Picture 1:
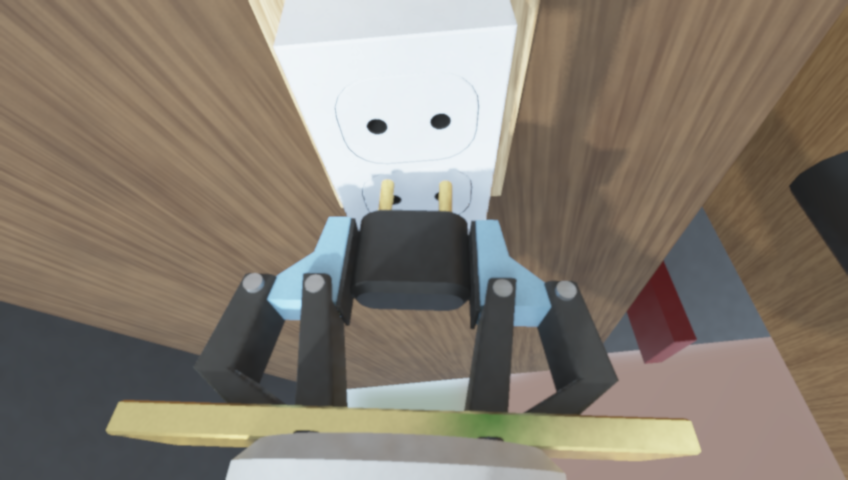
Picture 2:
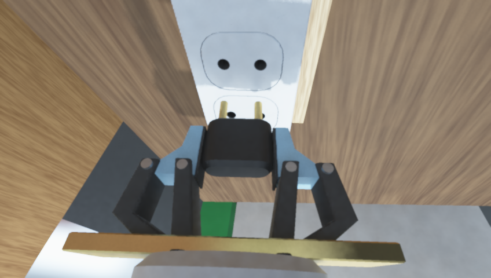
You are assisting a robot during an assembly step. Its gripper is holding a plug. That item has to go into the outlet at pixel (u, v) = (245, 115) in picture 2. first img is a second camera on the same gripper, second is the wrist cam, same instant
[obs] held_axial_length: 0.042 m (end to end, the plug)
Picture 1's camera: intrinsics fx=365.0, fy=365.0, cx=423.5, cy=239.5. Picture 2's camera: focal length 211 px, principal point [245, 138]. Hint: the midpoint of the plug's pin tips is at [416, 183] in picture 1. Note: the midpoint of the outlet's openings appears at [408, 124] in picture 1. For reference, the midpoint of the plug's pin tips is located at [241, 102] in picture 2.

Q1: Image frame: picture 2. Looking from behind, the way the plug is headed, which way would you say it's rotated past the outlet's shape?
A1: Clockwise.

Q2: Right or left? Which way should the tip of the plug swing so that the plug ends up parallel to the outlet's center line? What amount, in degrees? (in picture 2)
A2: Right, 5°
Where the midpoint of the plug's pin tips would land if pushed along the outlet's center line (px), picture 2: [242, 93]

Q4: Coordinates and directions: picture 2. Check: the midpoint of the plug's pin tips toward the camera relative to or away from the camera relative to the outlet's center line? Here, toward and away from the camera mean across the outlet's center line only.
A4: Toward

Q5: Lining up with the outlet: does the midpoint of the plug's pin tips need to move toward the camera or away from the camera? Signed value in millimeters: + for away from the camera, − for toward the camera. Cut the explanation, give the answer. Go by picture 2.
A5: 17.7
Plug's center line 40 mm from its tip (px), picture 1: [410, 293]

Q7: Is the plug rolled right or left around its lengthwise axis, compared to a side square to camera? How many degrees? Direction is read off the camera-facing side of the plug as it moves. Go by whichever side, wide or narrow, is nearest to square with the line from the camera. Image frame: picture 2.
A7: Left, 4°
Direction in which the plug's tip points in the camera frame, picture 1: [0.03, -0.83, 0.56]
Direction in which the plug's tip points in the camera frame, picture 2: [0.03, -0.83, 0.56]

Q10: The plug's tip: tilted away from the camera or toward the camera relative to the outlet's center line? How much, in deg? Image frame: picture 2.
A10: Toward, 3°

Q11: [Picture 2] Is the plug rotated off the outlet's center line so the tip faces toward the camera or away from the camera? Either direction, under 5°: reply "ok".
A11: ok
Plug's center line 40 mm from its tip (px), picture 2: [237, 167]
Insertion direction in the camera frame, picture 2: [0.11, -0.79, 0.61]
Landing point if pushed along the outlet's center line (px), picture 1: [415, 165]
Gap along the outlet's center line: 7.9 mm

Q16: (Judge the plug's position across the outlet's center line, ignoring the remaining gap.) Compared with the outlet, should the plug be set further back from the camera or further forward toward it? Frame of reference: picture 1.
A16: Further forward

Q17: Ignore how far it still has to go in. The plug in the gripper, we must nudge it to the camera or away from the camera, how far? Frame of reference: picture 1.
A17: To the camera, 18.1 mm.

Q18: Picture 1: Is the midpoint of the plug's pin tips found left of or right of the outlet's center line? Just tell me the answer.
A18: Right

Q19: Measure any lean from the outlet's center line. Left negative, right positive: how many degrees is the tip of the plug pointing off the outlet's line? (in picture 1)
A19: 5°

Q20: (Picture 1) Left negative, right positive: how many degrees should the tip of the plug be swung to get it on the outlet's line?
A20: -5°
